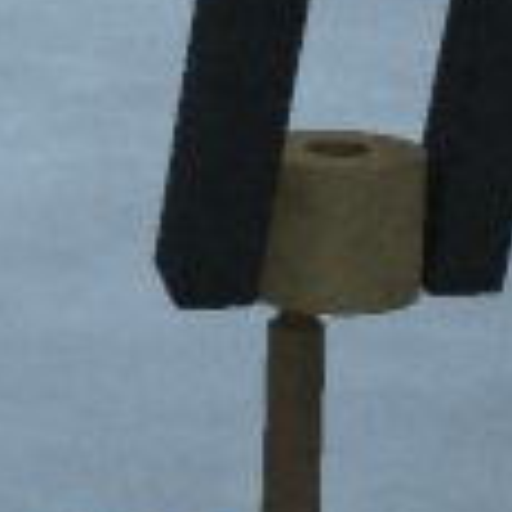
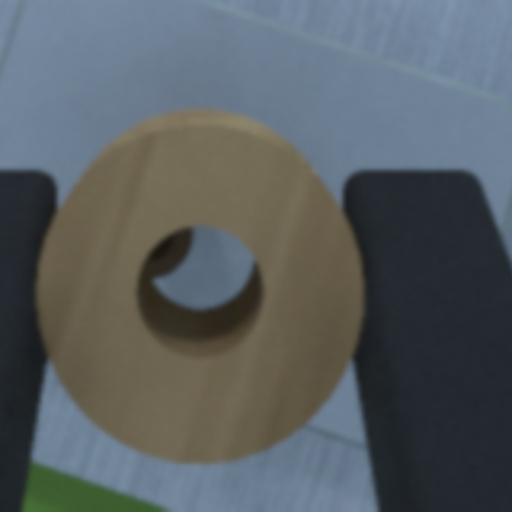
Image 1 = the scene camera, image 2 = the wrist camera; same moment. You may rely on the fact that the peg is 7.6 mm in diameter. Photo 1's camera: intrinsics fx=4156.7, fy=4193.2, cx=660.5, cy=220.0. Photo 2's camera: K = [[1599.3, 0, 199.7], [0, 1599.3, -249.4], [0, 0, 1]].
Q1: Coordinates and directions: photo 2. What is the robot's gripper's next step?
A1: Shift the held collar 4.4 mm left and 0.9 mm up in the image. Then slide it straight on.
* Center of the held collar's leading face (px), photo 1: (332, 293)
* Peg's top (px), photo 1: (297, 311)
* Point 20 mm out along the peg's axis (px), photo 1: (302, 159)
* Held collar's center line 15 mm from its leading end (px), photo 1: (337, 179)
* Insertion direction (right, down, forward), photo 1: [-0.05, 0.97, 0.24]
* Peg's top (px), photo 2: (147, 235)
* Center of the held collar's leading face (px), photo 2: (200, 251)
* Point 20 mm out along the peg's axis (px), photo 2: (135, 274)
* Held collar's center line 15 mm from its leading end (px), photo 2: (200, 282)
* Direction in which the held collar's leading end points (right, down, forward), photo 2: [0.00, 0.16, 0.99]
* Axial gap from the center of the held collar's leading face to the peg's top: 2.5 mm
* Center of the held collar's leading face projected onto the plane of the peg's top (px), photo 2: (200, 247)
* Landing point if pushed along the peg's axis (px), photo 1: (331, 311)
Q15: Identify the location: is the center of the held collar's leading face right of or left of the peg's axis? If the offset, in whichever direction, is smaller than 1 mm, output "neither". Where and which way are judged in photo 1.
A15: Right
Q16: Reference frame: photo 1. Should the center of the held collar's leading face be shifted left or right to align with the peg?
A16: Left
